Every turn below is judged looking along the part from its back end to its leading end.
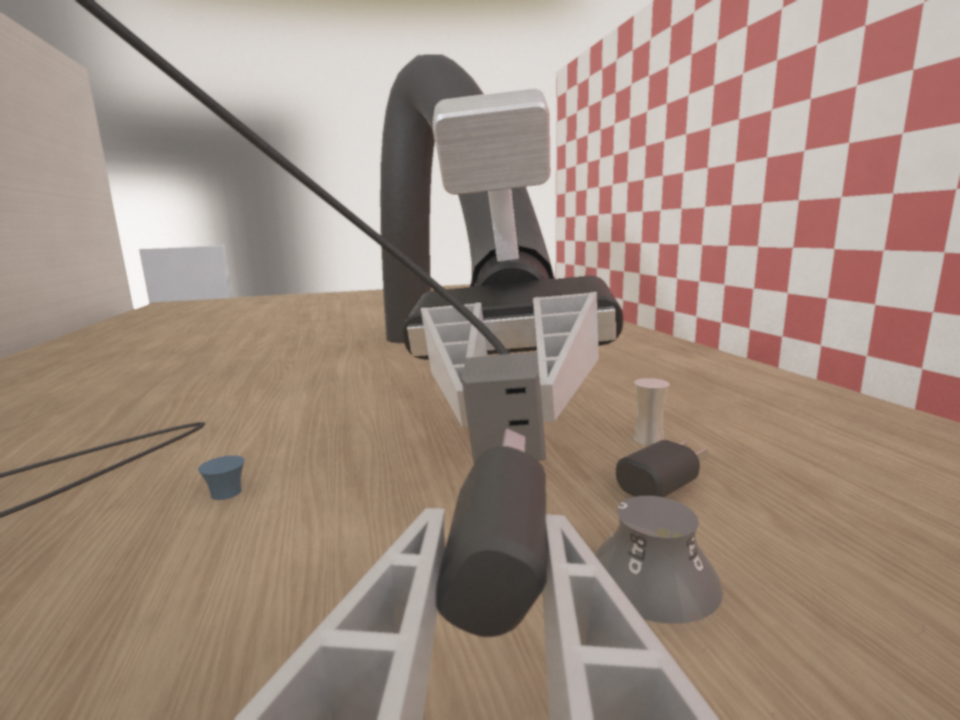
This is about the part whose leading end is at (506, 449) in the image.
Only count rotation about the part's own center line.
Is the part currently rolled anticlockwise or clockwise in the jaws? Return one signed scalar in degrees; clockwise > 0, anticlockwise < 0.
23

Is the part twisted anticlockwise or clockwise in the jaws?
clockwise
